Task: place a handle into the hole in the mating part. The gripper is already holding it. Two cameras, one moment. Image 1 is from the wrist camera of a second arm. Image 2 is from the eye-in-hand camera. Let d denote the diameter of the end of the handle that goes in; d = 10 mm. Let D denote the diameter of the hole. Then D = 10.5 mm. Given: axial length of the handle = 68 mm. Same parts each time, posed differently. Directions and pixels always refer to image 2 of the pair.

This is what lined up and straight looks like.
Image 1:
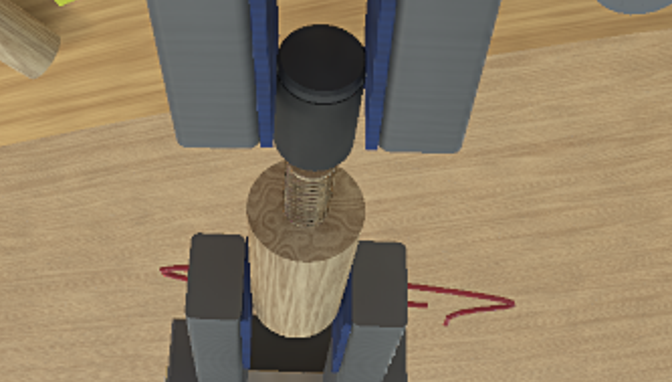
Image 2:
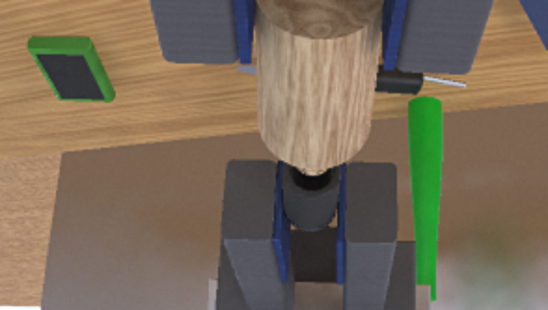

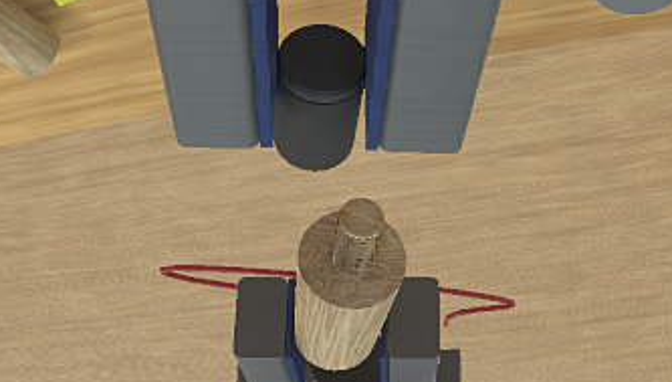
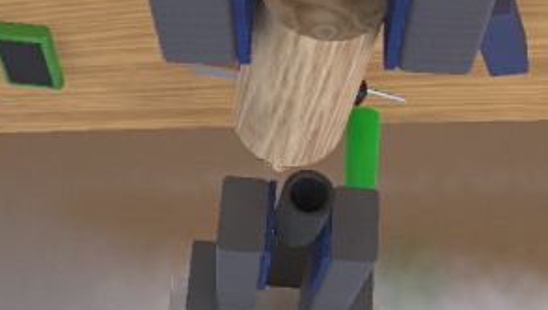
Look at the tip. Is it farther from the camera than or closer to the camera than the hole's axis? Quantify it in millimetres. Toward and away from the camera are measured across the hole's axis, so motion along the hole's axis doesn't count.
4.5 mm closer
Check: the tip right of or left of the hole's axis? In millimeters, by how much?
10.9 mm left
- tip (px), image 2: (278, 153)
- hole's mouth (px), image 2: (308, 193)

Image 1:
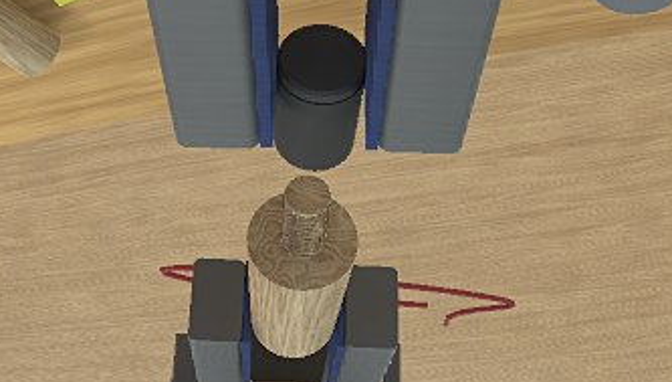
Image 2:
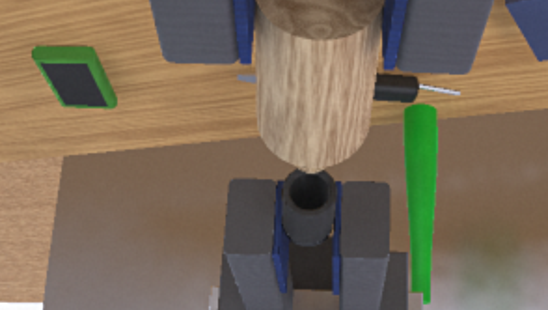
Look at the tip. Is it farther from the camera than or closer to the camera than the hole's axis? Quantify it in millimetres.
0.0 mm
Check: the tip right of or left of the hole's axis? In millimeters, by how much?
0.0 mm
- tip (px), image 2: (311, 155)
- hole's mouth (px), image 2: (309, 190)

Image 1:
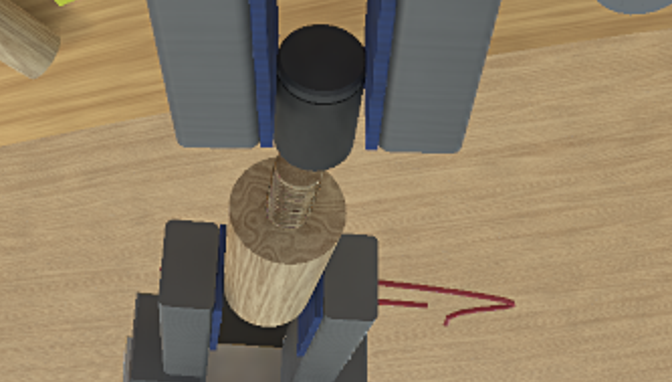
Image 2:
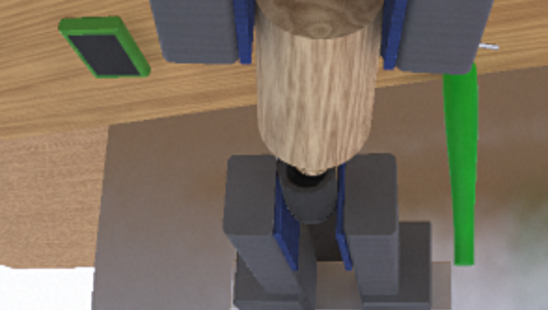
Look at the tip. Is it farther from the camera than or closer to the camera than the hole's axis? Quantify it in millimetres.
1.3 mm closer
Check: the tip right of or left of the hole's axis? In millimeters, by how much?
1.9 mm right
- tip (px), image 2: (312, 157)
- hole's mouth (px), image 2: (306, 167)

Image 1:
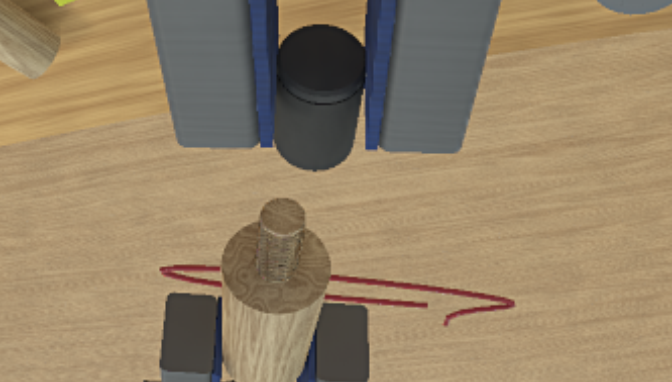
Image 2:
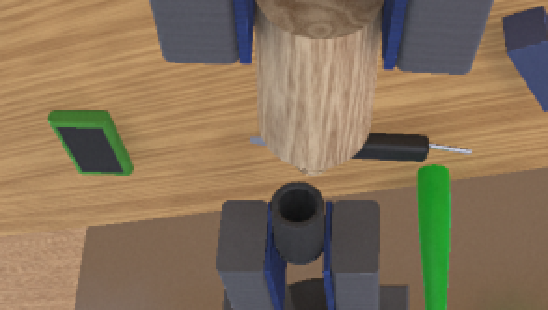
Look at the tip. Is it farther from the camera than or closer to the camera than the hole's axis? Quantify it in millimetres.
2.5 mm closer
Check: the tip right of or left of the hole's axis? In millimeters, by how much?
4.5 mm right
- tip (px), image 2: (312, 157)
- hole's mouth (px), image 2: (297, 204)

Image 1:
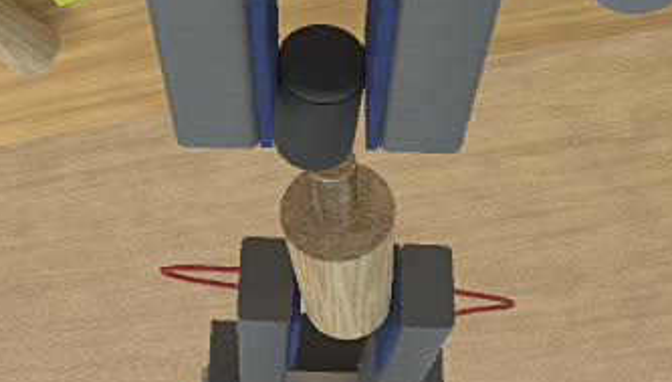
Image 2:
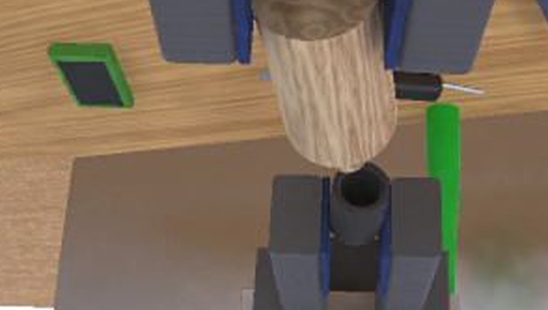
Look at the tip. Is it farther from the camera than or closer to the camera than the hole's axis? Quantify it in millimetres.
2.3 mm farther
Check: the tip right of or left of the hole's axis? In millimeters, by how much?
4.5 mm left
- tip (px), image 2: (348, 154)
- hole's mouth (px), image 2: (361, 186)
